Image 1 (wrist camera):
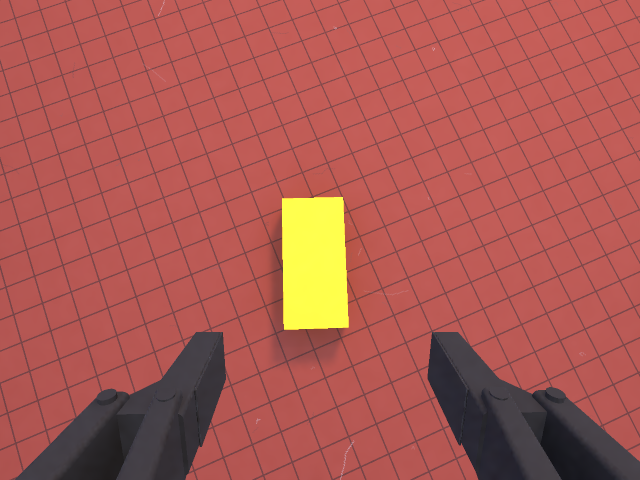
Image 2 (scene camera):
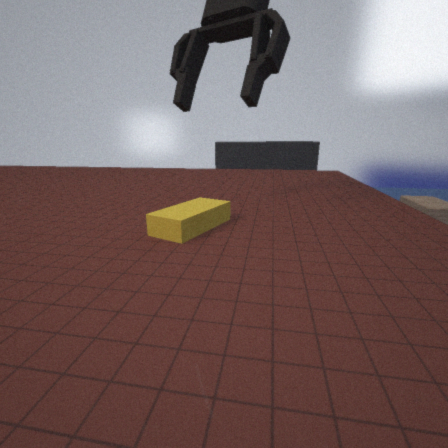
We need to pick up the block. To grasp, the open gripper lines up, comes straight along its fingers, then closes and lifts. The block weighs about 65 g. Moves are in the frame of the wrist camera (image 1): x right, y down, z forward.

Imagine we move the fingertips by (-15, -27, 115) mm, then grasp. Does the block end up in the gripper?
Yes
